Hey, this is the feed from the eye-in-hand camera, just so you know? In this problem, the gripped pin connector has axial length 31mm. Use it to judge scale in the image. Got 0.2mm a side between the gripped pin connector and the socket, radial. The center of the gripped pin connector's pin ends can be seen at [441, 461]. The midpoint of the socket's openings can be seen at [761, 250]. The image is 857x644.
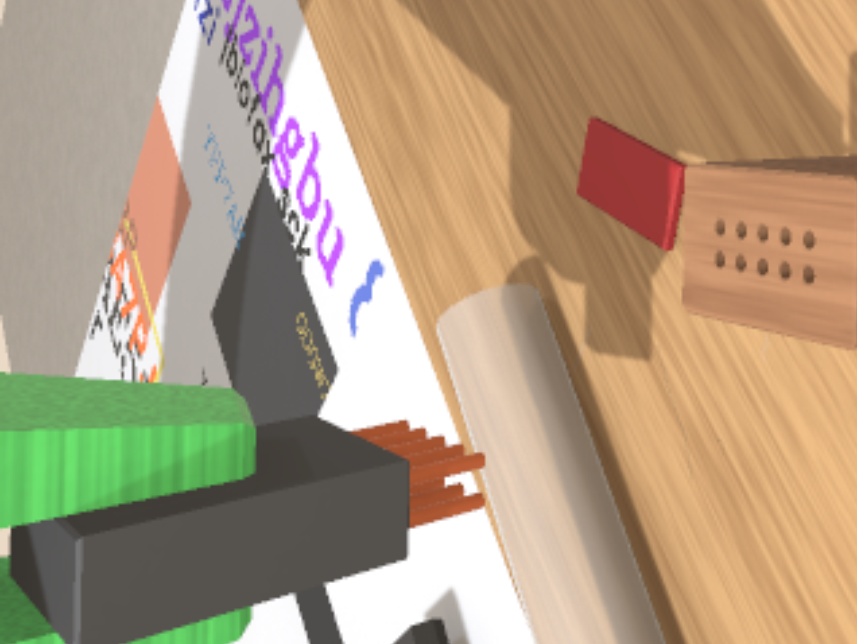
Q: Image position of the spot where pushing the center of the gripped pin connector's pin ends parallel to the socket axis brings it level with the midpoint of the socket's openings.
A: [702, 400]
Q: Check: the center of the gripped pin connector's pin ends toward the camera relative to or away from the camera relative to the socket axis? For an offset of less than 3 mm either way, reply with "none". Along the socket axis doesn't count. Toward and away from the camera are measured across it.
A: away
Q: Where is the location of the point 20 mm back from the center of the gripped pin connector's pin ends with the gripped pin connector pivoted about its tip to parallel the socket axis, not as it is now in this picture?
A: [199, 518]
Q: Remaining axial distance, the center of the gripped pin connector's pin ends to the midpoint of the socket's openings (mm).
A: 30.1 mm
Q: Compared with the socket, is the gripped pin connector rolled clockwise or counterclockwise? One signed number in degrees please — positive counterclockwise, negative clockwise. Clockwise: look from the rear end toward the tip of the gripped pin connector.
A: 0
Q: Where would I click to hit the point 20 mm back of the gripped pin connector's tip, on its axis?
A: [201, 520]
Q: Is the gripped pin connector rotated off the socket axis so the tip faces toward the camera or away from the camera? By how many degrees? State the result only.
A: 1° away
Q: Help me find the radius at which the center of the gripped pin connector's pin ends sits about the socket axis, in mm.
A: 19.9
